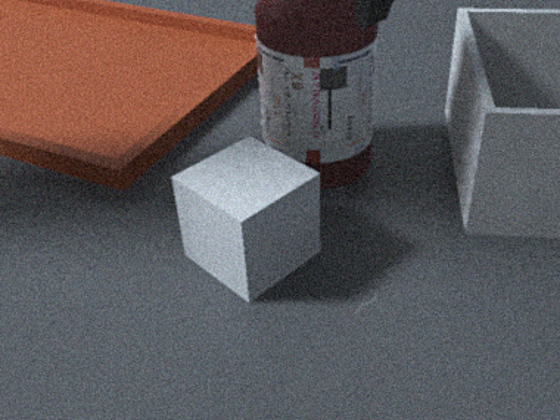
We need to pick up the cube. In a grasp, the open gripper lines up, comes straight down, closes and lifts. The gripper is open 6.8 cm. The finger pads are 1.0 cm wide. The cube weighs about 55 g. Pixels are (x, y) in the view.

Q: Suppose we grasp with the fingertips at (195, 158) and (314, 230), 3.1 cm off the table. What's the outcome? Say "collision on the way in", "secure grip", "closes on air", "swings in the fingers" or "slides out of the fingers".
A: secure grip
